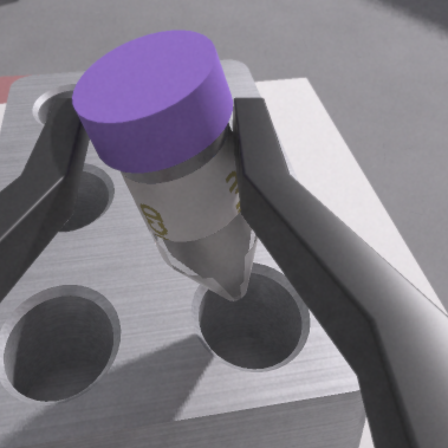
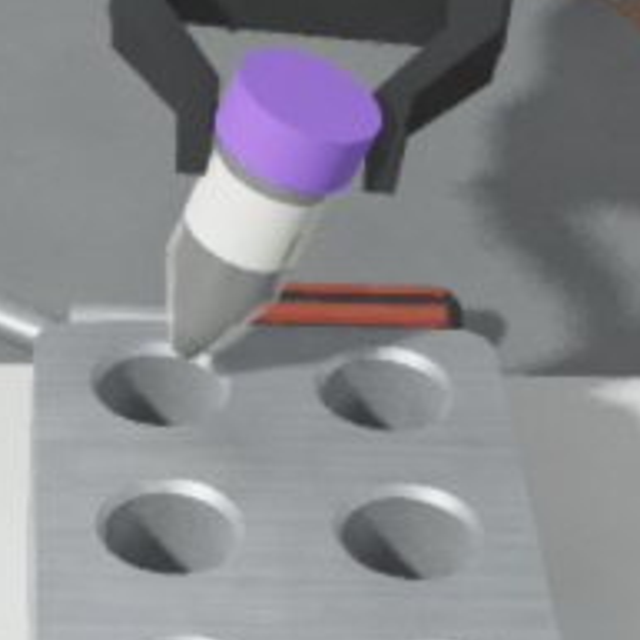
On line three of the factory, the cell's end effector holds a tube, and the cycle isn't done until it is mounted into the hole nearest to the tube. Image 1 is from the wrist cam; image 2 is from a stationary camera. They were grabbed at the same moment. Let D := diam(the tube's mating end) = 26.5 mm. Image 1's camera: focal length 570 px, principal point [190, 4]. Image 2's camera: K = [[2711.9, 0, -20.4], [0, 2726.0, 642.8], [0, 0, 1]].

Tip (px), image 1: [234, 289]
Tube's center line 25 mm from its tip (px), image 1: [207, 224]
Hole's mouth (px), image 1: [250, 312]
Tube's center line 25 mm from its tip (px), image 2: [225, 267]
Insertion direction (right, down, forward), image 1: [0.00, 0.90, 0.44]
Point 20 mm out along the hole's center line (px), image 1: [254, 260]
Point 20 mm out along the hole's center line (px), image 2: [166, 309]
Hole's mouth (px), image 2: [160, 383]
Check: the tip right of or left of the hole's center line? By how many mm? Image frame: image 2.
4.4 mm right
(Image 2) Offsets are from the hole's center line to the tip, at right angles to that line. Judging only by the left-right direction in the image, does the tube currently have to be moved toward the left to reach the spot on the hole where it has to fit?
Yes
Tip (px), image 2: [182, 353]
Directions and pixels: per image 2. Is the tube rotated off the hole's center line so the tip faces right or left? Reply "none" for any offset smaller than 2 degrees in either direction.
Left
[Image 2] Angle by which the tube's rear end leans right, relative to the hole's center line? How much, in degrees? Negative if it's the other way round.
17.6
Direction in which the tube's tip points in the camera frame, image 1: [0.30, 0.85, 0.43]
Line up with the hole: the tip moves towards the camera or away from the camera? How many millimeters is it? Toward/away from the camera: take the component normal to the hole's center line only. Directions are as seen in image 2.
0.4 mm away
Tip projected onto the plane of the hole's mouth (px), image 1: [233, 311]
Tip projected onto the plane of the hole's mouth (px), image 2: [180, 386]
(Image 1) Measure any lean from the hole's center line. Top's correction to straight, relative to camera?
2.7° away from the camera.
